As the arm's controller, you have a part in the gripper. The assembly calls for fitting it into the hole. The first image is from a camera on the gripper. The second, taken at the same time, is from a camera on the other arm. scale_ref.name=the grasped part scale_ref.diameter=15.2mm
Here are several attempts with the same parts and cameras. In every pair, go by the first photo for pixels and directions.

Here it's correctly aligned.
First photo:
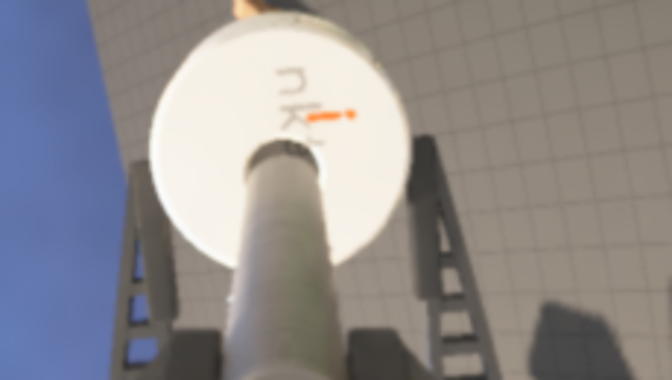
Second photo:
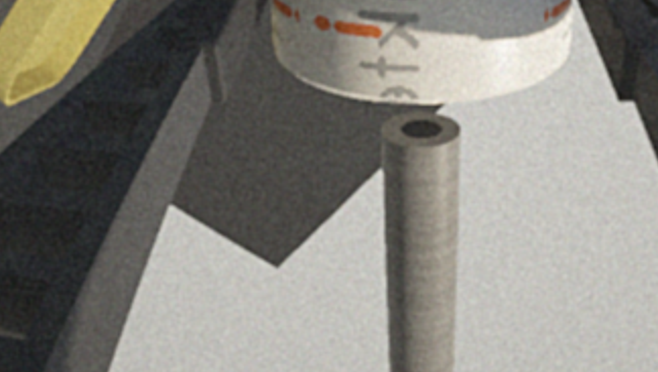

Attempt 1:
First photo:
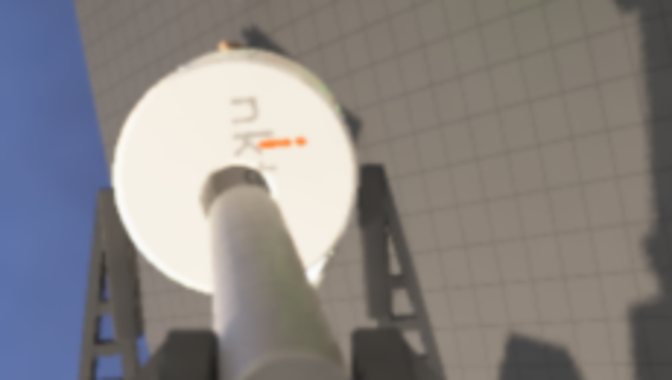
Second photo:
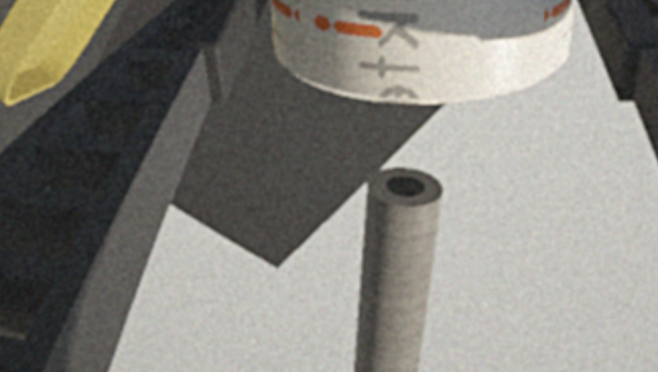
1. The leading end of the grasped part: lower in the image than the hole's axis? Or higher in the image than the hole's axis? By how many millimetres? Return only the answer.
0.8 mm higher

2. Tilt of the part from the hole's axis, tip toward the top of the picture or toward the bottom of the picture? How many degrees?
1° down

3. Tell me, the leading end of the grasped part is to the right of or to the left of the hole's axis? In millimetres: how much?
3.1 mm right
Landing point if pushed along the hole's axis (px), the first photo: (251, 195)

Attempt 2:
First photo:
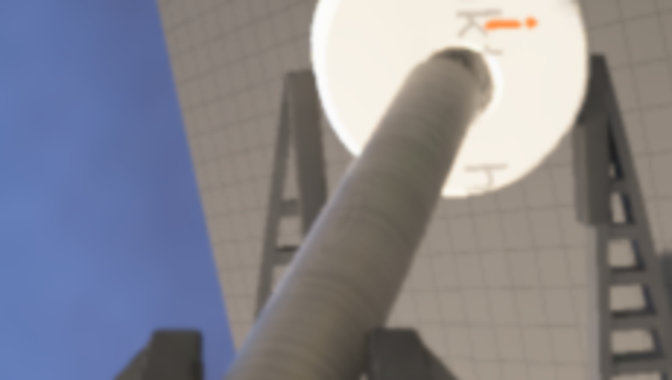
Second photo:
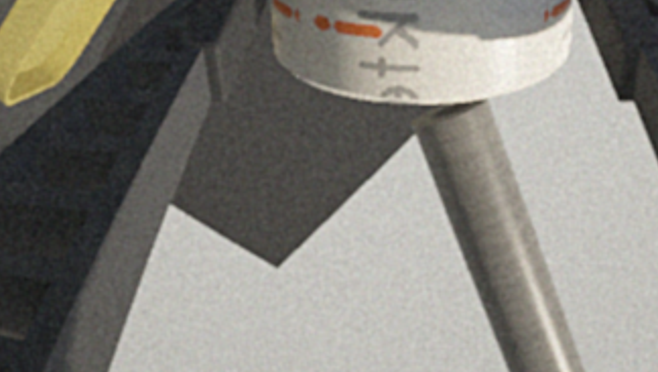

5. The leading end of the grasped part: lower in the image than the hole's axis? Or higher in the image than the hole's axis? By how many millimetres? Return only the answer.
0.2 mm lower

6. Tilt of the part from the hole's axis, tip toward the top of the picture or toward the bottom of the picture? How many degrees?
15° up

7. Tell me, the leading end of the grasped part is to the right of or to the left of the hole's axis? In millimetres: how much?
5.2 mm left
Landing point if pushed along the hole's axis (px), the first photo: (432, 85)

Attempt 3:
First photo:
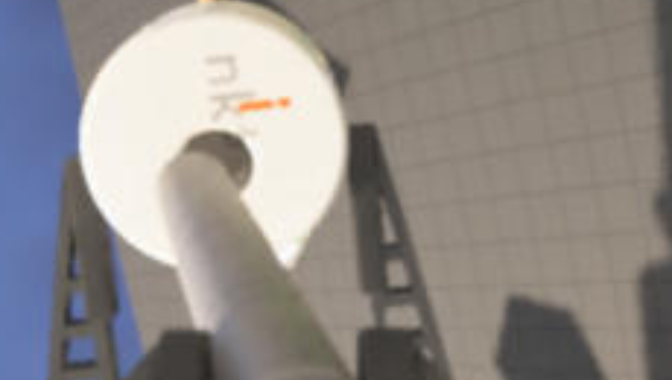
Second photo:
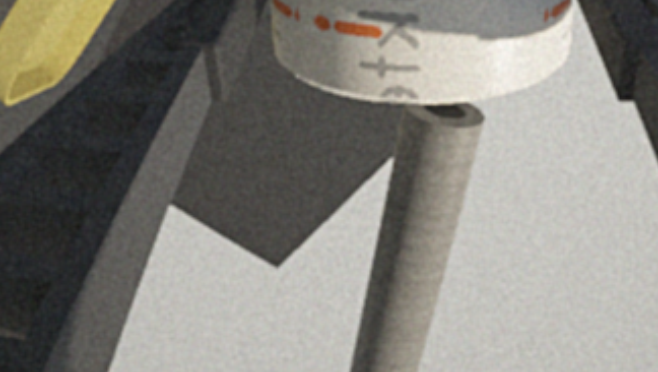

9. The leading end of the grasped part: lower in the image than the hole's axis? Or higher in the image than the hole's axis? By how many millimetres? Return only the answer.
2.0 mm lower

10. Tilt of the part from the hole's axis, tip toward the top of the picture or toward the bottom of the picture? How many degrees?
1° up

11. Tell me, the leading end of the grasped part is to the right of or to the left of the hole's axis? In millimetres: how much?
4.2 mm left
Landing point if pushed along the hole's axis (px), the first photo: (196, 176)
